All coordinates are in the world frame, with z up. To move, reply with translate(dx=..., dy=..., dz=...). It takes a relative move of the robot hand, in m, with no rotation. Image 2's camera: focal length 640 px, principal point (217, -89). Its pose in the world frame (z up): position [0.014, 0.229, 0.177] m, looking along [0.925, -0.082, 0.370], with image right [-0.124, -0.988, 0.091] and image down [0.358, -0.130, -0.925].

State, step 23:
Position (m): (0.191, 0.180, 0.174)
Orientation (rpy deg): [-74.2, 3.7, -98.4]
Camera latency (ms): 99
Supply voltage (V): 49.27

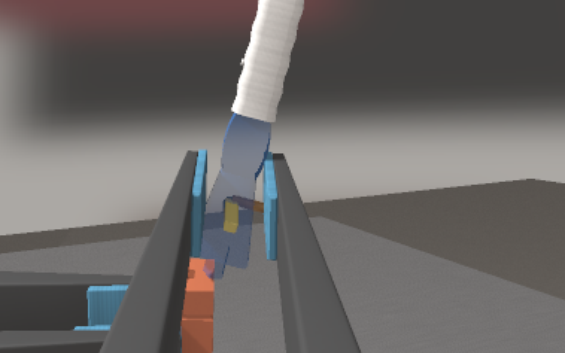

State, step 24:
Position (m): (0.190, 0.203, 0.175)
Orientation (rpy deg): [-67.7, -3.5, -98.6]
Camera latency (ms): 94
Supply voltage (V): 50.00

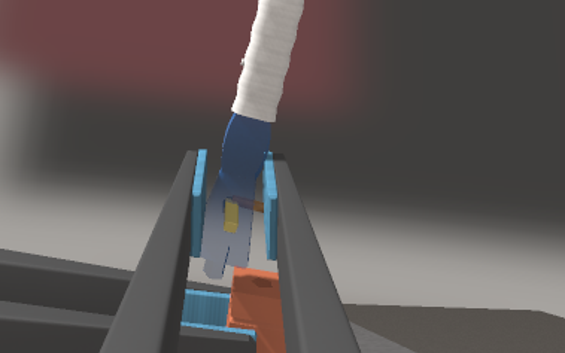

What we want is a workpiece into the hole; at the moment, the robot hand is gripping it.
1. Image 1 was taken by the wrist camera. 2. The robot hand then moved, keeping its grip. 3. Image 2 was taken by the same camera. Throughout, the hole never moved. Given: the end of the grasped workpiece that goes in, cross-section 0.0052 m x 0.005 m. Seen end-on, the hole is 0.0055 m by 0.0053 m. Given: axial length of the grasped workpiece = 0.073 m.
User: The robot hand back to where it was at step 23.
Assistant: translate(dx=0.001, dy=-0.023, dz=-0.001)
